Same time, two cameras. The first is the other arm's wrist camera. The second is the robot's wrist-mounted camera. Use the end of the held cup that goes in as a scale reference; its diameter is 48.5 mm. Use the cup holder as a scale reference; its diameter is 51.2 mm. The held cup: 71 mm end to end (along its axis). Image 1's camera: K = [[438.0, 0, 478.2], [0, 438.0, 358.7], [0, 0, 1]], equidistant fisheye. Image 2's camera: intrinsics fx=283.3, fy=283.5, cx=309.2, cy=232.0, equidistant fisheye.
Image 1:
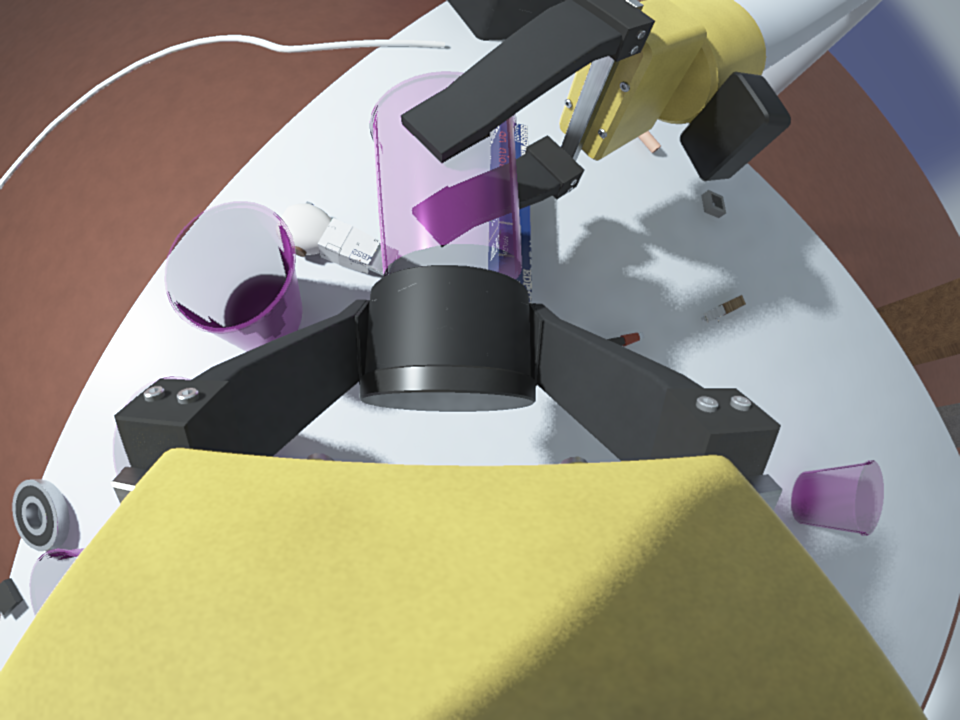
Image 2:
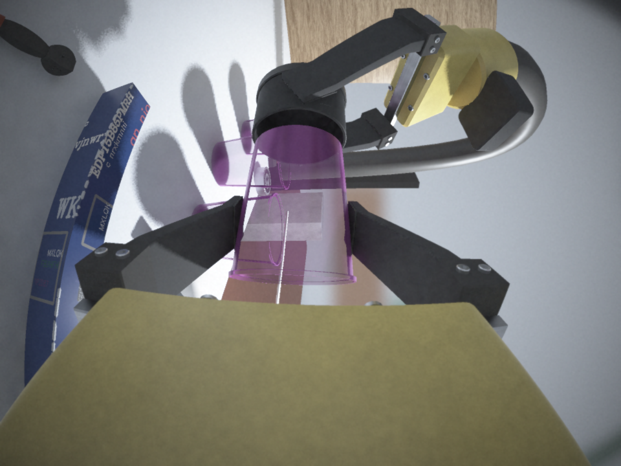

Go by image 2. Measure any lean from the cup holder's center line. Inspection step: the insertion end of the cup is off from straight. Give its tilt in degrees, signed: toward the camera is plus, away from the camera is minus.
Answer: 5°
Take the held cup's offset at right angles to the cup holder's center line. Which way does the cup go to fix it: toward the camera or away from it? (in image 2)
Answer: Away from the camera, 1 mm.
